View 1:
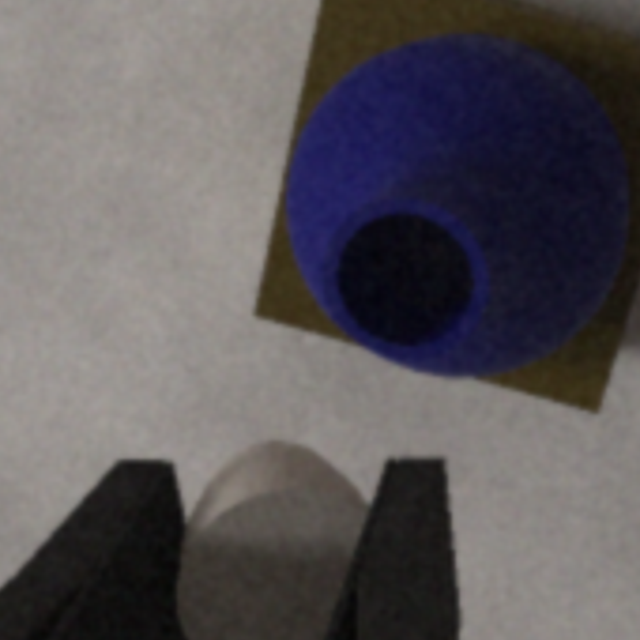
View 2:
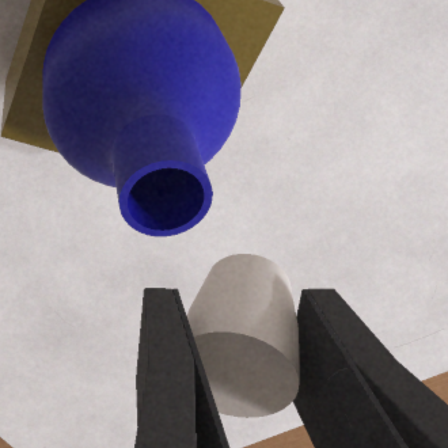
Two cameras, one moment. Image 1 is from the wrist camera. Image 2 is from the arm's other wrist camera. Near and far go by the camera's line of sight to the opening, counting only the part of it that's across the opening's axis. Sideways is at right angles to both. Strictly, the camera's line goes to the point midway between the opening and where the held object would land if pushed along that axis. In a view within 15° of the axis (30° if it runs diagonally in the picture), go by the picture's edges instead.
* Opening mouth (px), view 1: (405, 280)
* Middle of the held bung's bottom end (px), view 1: (274, 505)
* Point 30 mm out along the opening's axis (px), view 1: (363, 333)
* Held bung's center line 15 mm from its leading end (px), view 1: (283, 554)
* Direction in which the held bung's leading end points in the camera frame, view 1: [-0.33, -0.26, 0.91]
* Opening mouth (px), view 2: (165, 200)
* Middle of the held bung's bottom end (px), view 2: (248, 285)
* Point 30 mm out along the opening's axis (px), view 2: (184, 273)
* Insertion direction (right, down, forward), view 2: [-0.01, -0.60, 0.80]
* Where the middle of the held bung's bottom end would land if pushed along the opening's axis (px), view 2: (200, 152)
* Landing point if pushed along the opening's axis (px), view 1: (365, 375)
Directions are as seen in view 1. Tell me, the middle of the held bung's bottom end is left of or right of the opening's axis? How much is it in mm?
7 mm left
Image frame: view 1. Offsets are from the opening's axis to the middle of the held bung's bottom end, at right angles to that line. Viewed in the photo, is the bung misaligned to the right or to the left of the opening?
Left
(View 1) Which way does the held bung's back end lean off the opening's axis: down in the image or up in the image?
Up
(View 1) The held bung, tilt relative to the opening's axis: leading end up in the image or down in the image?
Down
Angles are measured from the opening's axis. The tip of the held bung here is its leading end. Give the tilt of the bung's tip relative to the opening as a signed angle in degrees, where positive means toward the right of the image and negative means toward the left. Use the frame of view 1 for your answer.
-19°
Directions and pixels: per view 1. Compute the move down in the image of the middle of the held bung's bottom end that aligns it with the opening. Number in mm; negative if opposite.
-15
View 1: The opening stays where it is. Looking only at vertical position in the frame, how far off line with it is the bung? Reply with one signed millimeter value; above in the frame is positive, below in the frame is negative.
-15 mm
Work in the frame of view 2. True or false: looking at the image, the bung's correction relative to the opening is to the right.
False
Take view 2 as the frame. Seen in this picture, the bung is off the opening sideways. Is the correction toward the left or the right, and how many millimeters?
Toward the left, 12 mm
